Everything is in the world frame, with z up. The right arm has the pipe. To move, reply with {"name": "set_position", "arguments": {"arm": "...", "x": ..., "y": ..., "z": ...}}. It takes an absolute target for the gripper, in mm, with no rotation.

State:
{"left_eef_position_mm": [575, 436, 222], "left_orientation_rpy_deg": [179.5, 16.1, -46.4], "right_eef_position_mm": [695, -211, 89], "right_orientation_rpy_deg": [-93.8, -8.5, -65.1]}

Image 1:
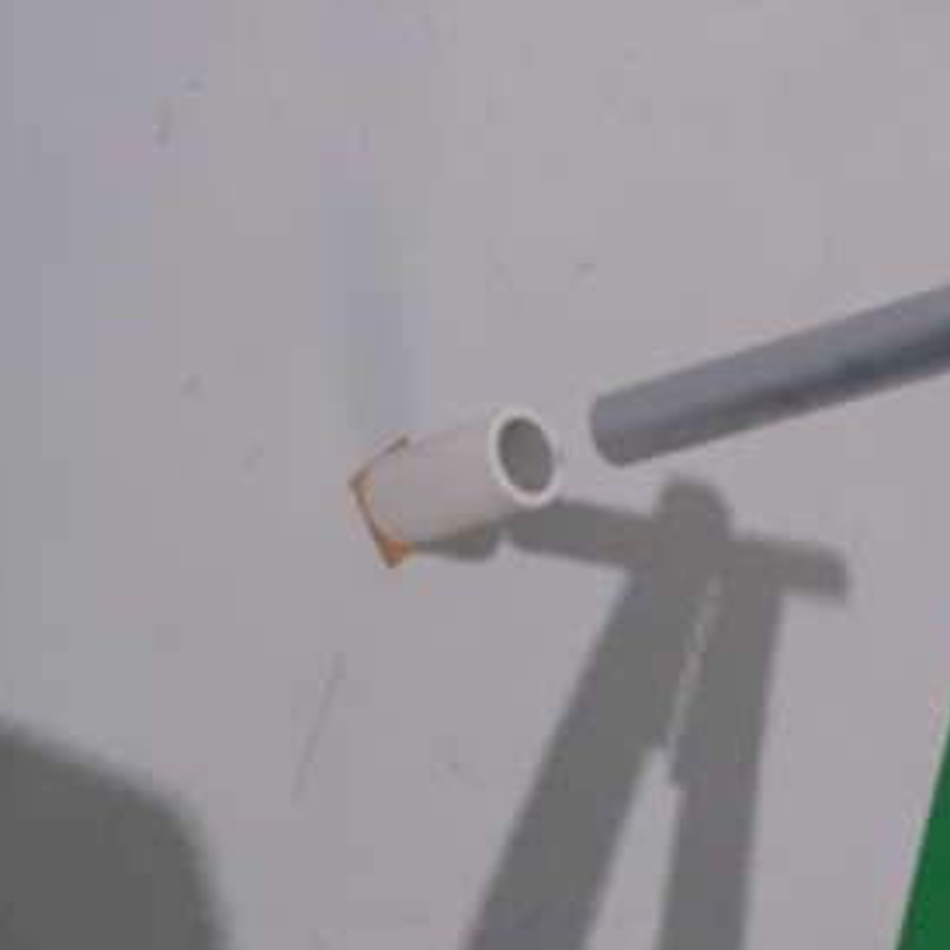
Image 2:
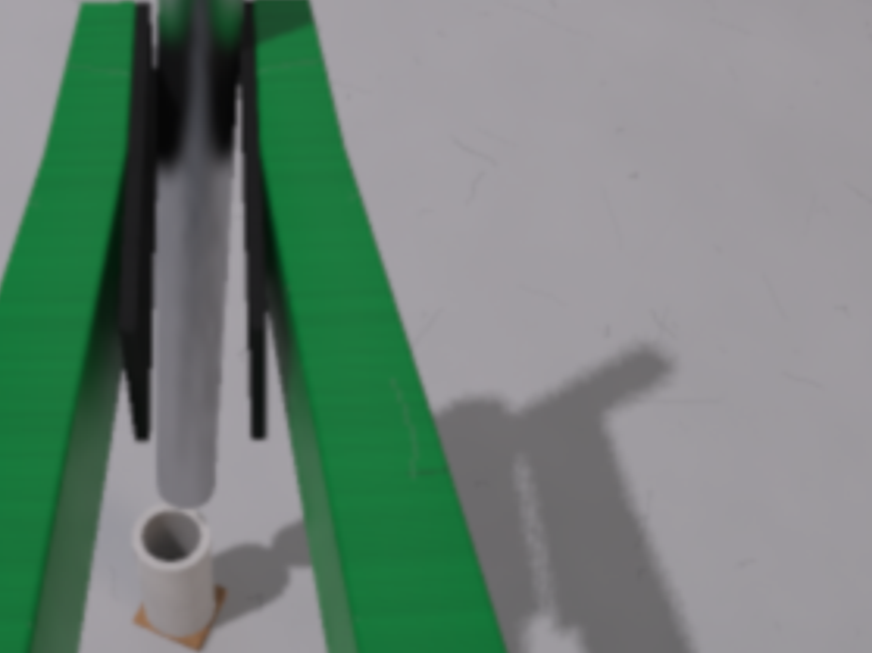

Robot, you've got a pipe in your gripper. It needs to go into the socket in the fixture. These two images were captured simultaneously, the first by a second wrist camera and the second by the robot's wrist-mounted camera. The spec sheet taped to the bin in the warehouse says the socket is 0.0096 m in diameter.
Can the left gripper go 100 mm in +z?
{"name": "set_position", "arguments": {"arm": "left", "x": 575, "y": 436, "z": 322}}
